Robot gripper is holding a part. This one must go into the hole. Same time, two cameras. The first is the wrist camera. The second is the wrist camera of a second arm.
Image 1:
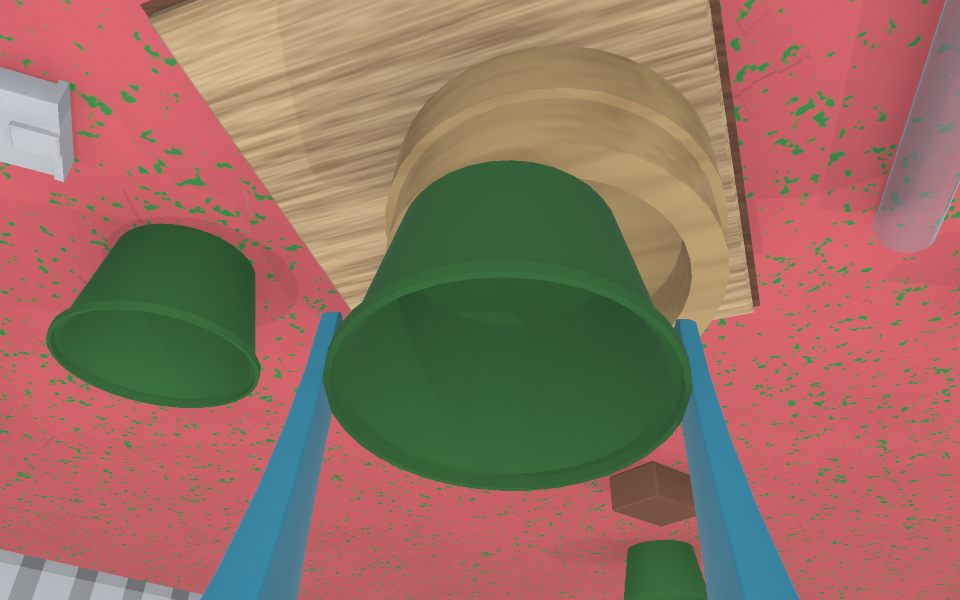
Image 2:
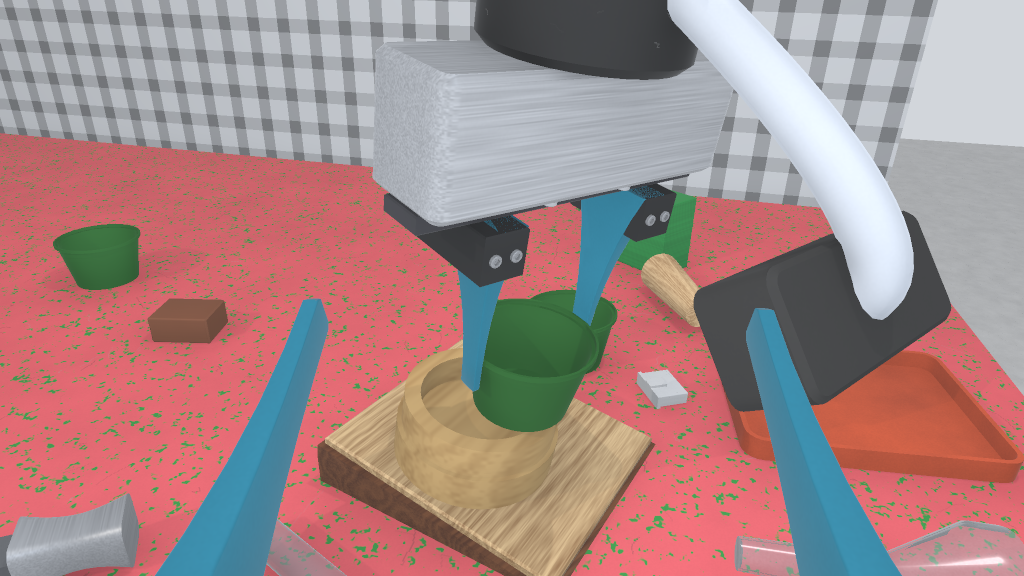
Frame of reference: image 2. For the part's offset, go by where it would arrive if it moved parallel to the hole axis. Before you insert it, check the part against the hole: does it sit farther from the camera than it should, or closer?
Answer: Closer
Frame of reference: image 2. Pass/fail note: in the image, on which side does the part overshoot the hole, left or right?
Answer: Right
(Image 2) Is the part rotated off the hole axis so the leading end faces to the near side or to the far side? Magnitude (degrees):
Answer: 1° to the far side
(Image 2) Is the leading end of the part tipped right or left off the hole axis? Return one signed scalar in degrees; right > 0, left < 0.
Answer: +2
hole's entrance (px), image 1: [552, 288]
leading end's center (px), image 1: [508, 251]
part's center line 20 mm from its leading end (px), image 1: [506, 337]
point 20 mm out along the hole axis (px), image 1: [551, 367]
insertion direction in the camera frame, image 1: [0.07, -0.71, 0.70]
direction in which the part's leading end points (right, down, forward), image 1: [0.04, -0.73, 0.69]
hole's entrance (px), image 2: [483, 394]
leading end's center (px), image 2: [520, 398]
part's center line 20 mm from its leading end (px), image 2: [527, 360]
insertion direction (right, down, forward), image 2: [-0.17, 0.85, 0.50]
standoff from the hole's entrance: 4.8 mm
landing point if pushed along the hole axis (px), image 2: [518, 407]
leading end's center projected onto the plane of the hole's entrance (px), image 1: [509, 234]
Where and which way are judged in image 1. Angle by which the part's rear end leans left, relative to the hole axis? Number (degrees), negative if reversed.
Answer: -2
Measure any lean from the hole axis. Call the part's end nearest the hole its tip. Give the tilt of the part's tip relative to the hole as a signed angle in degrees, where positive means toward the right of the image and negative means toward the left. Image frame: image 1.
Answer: -2°
